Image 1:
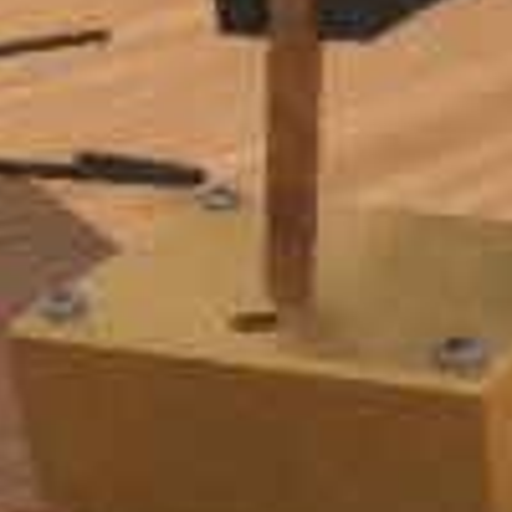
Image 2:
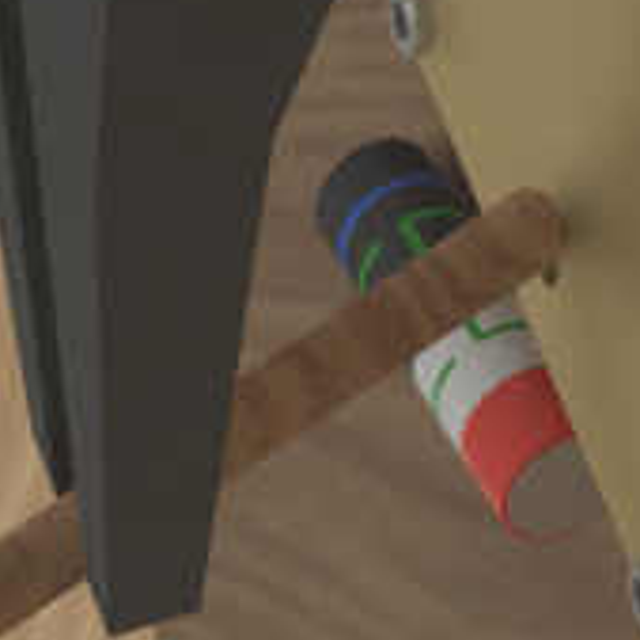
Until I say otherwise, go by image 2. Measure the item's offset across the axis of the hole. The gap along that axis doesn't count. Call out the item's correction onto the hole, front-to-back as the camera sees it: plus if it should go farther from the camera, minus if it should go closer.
+6 mm

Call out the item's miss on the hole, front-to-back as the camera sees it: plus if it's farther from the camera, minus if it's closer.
-6 mm

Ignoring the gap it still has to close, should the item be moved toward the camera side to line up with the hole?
No

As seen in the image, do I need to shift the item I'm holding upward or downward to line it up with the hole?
downward

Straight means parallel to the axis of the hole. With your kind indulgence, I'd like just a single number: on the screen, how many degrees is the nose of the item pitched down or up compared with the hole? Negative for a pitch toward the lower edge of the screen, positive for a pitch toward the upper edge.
+17°

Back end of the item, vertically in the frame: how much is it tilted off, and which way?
17°, down

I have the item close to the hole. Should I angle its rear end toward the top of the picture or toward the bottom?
Top
